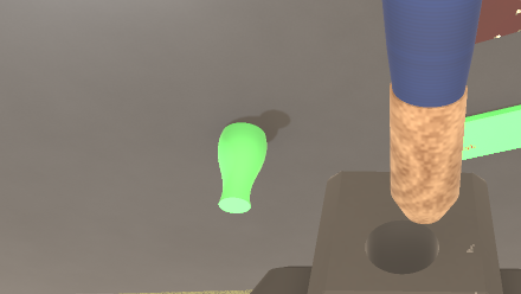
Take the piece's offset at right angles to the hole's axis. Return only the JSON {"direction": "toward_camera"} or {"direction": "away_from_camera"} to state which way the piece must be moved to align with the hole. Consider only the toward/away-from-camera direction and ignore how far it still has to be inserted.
{"direction": "toward_camera"}
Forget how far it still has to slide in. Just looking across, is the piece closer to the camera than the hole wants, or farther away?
farther away
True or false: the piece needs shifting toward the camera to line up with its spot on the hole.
True
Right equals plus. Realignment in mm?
-2 mm
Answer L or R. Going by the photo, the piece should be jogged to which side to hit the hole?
L
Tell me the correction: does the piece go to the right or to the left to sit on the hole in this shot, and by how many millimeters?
To the left, 2 millimeters
